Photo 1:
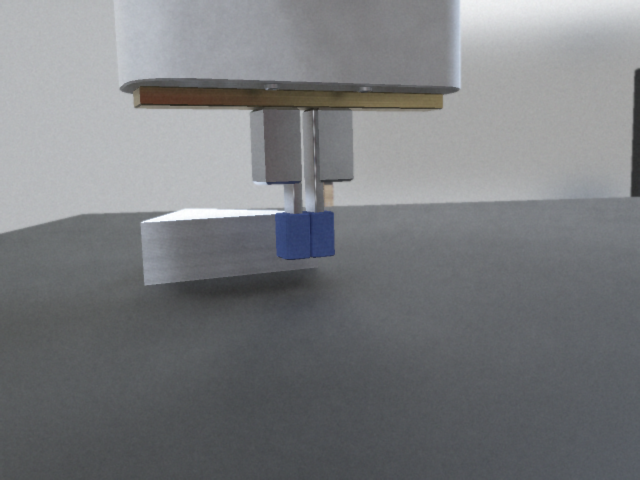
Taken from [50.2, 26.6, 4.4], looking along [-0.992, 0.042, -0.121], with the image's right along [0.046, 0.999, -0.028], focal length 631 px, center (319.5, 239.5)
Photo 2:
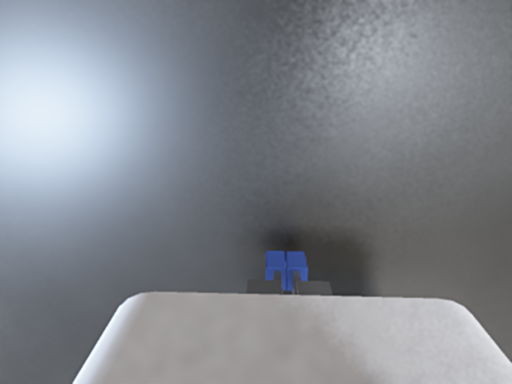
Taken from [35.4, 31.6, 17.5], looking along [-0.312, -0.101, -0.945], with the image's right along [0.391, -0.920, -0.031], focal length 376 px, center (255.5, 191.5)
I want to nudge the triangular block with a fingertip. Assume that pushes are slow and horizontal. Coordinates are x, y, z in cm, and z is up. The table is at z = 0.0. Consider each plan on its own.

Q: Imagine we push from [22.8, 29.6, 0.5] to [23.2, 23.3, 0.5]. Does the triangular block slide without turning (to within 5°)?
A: No.

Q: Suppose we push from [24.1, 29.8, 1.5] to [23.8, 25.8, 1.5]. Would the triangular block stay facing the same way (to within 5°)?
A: Yes.

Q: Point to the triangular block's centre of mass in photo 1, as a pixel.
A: [217, 241]

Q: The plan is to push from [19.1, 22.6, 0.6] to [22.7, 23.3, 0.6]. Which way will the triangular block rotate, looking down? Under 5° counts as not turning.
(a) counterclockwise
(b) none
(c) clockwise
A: a

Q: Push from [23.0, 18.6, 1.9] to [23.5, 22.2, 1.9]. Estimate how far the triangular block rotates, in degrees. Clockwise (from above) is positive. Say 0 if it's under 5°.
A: 0

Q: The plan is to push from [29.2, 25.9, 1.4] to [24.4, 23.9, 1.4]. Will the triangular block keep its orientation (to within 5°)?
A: Yes

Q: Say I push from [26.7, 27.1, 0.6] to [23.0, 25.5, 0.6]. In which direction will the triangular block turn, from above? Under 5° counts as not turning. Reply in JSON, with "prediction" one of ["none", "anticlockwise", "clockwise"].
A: {"prediction": "anticlockwise"}

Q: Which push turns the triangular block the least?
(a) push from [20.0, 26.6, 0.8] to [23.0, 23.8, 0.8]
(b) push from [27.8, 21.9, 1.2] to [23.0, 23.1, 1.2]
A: (a)

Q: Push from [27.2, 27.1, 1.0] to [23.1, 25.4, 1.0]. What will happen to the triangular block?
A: It slides, and turns counterclockwise by about 25° (seen from above).

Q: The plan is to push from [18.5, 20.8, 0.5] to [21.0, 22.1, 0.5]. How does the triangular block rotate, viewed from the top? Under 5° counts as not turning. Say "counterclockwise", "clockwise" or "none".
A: none
